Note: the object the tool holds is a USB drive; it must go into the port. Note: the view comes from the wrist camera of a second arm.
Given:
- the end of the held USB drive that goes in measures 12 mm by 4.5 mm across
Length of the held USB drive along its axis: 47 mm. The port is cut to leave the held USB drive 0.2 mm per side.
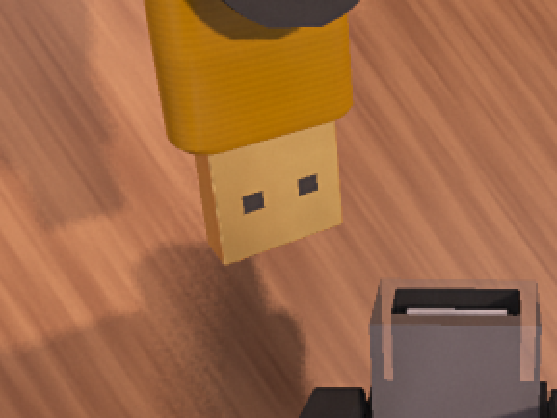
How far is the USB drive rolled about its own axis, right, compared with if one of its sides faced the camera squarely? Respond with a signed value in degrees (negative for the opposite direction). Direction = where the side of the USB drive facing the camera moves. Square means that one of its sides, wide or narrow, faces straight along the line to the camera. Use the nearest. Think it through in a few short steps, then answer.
Across its tip, its midline runs from [215, 255] to [333, 214]
Square to the camera, that would run from [211, 243] to [339, 225]
So it's rolled about 20° right
Answer: 20
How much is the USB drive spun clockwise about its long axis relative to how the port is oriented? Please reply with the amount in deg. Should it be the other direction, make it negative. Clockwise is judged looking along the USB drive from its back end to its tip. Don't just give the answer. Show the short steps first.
Across its tip, its midline runs from [215, 255] to [333, 214]
Matched to the port, that would run from [214, 233] to [339, 235]
So it's rolled about 36° counterclockwise
Answer: -36
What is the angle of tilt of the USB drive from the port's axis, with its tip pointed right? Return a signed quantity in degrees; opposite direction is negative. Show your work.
Tip at [277, 234]
10 mm back along its center line: [266, 142]
If it were straight, that would be at [269, 136]
The difference has a component of 1.9 px left
At about 11.22 px/mm, that's 1.9 / 11.22 = 0.2 mm
Its back end leans asin(0.2 / 10) = 1° that way, so its tip points right
Answer: 1
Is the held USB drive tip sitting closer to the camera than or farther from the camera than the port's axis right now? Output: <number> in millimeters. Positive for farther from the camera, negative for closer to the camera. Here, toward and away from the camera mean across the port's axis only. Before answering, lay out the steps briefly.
Tip at [277, 234], port at [457, 301]
Gap along the axis ≈ 6.4 mm
Pushed straight in, it lands at [281, 293]
Its miss has a component of 20.8 px farther from the camera
Scale that way ≈ 5.31 px/mm
Offset = 20.8 / 5.31 = 3.9 mm
Answer: 3.9
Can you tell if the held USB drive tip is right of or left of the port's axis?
Left
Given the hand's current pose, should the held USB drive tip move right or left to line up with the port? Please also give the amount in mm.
16.9 mm right
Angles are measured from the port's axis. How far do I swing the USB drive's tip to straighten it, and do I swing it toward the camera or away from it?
8°, toward the camera
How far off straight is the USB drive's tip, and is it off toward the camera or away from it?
8°, away from the camera
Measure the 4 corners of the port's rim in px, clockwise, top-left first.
[396, 287], [520, 288], [521, 315], [390, 314]
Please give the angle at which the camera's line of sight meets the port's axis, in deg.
59
